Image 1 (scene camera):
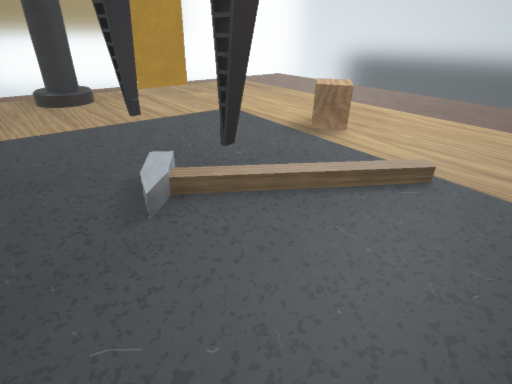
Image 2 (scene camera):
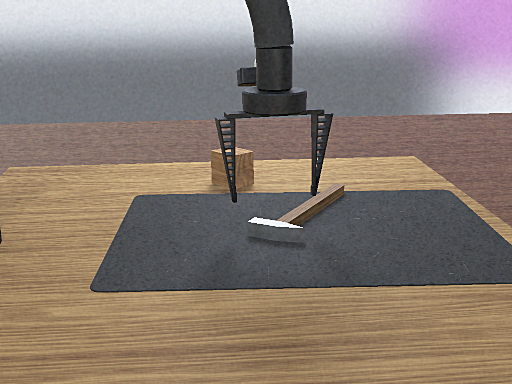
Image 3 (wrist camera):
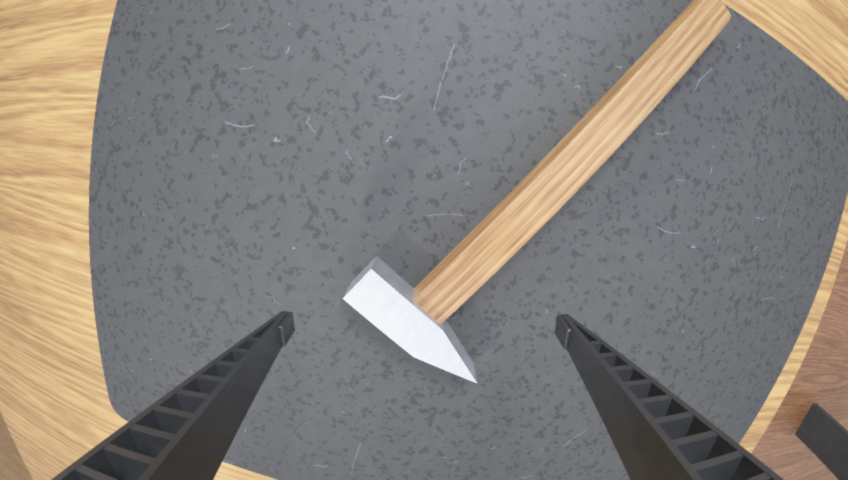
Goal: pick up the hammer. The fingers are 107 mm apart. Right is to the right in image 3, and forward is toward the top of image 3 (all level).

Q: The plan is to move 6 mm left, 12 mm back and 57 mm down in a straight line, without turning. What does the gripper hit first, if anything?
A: The table
